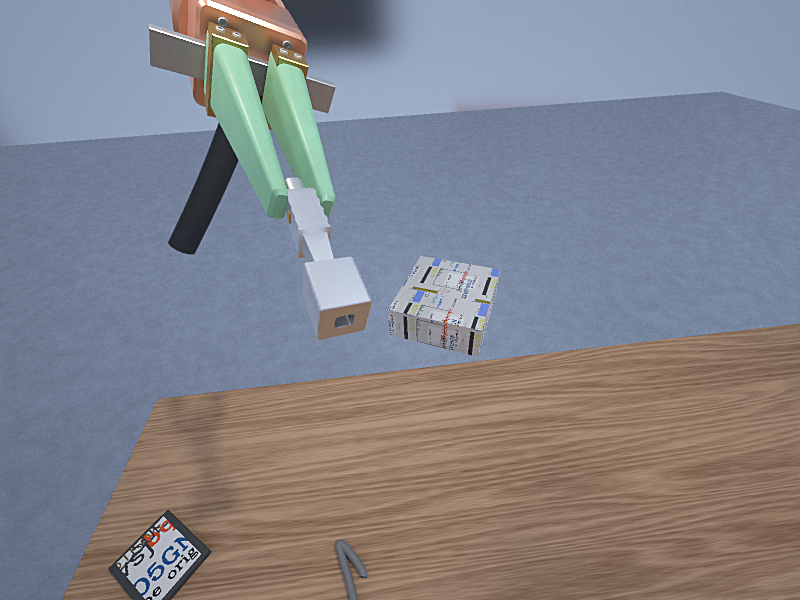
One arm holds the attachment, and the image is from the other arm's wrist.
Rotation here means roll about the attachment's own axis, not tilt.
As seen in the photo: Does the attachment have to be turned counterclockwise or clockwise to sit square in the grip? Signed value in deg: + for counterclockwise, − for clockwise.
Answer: -12.6
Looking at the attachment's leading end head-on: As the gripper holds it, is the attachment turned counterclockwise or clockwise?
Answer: counterclockwise
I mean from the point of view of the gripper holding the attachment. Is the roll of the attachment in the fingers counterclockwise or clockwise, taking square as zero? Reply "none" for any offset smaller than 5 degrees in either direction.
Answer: clockwise
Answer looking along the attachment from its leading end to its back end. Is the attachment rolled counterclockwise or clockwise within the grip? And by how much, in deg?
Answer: 12.6 degrees counterclockwise
